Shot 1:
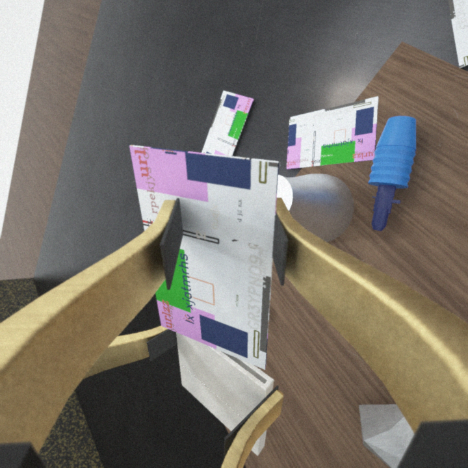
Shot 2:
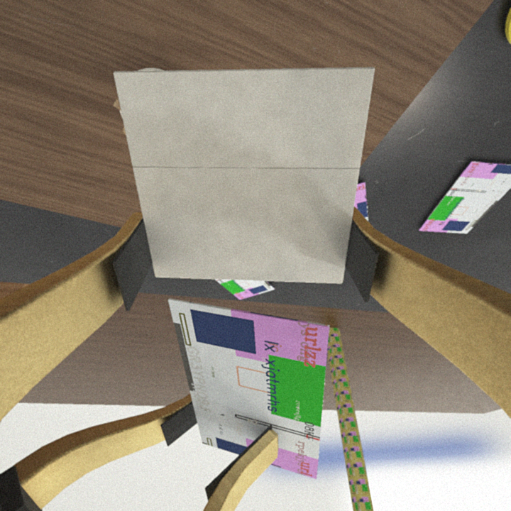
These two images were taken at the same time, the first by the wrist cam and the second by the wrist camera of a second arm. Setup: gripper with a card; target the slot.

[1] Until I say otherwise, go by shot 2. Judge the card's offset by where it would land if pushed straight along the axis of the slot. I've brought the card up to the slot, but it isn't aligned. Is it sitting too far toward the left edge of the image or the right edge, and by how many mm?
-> The left edge, 2.0 mm

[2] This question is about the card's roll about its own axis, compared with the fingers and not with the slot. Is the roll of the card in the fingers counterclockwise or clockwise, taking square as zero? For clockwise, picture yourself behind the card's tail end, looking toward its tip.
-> Clockwise

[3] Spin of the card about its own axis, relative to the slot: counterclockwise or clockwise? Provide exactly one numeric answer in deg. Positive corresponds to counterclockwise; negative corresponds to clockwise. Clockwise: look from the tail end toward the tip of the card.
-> 13

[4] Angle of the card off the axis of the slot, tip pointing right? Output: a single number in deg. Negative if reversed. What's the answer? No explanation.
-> -2

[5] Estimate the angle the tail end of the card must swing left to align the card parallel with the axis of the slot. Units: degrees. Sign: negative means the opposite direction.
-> 2

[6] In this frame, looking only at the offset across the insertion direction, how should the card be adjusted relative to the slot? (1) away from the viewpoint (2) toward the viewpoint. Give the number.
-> 1

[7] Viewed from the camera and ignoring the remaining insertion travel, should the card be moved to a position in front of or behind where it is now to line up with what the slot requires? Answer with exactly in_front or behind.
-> behind
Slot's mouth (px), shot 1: (219, 346)
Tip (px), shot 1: (209, 345)
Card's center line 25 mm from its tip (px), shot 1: (206, 303)
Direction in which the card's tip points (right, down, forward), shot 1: [0.01, 0.88, 0.47]
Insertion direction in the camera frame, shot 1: [-0.02, 0.87, 0.50]
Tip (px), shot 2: (242, 311)
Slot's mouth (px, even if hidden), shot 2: (247, 275)
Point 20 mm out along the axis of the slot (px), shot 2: (249, 322)
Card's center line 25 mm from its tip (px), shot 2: (247, 365)
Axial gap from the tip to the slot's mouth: 8.6 mm
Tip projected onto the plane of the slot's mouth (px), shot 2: (241, 289)
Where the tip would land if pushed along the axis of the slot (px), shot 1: (209, 358)

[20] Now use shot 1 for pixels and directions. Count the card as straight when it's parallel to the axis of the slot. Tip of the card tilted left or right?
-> Right

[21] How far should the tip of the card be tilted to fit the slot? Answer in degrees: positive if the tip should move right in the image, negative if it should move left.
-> -2°
